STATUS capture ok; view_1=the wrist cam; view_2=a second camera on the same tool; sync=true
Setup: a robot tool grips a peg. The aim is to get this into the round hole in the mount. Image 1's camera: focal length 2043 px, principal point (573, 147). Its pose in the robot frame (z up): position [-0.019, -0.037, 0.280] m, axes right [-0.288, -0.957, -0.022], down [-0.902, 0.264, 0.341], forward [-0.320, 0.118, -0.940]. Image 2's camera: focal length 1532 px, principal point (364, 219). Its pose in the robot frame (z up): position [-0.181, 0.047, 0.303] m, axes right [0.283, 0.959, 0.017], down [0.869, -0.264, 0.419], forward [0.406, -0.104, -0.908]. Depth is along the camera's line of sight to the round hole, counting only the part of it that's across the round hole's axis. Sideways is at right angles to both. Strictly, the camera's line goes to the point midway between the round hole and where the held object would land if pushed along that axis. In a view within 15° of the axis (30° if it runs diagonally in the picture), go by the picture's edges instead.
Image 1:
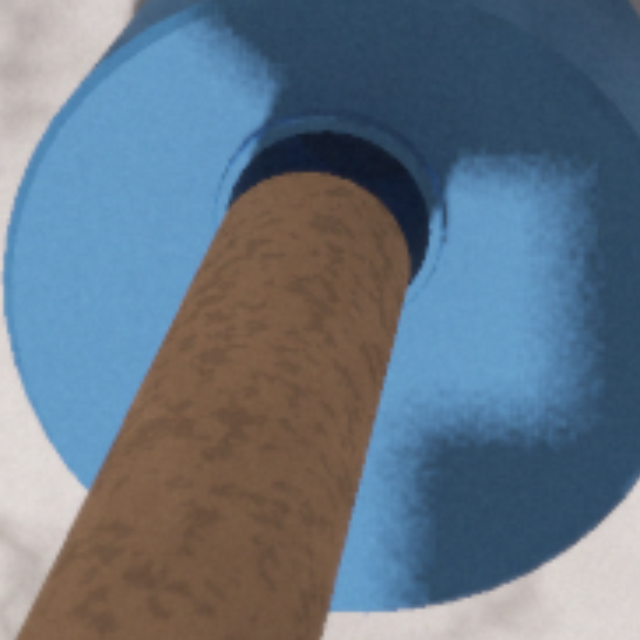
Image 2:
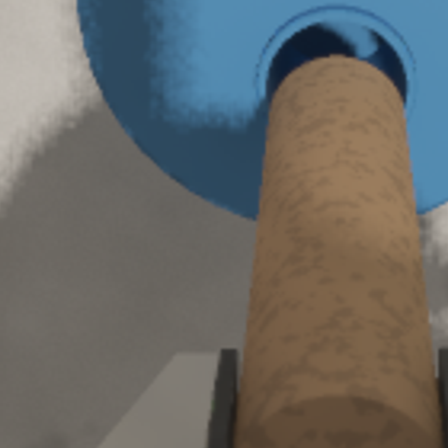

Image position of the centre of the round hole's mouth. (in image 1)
(328, 227)
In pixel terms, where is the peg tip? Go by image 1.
(311, 264)
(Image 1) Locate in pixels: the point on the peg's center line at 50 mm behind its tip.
(230, 487)
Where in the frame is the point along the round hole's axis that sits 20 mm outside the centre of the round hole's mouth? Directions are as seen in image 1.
(303, 296)
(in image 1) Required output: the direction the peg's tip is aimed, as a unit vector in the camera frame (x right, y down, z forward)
[0.02, -0.34, 0.94]
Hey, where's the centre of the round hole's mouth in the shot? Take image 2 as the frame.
(336, 88)
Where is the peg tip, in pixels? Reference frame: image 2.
(337, 121)
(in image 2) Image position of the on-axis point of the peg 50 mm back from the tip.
(337, 258)
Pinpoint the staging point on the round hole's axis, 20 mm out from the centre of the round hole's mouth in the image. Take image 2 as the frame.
(336, 131)
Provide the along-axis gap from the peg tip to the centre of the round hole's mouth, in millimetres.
13.2 mm
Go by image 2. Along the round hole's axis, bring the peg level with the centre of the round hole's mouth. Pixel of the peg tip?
(337, 93)
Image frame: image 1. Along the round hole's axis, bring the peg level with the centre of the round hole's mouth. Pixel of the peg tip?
(327, 220)
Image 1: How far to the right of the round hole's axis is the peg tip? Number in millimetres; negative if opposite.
-0.4
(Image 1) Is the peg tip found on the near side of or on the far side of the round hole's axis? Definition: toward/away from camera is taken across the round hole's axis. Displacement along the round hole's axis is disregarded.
near side
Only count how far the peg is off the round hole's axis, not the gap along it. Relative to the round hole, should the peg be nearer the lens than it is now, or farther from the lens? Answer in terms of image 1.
Farther
